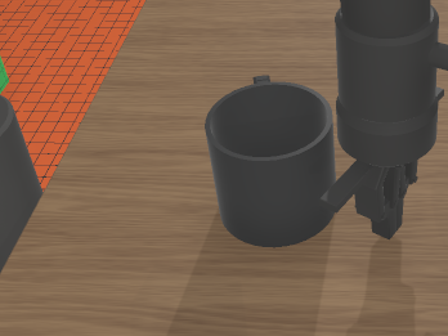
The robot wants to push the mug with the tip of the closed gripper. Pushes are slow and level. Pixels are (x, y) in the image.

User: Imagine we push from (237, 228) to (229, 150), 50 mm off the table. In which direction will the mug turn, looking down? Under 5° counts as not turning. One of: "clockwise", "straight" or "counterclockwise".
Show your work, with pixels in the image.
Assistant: In the image, it goes mostly up.
The center of mass is at (274, 164). Projected to the push's height, it's at (271, 145).
The push's line passes left of the center of mass.
Pushing up, left of the center of mass, turns it clockwise.
Answer: clockwise
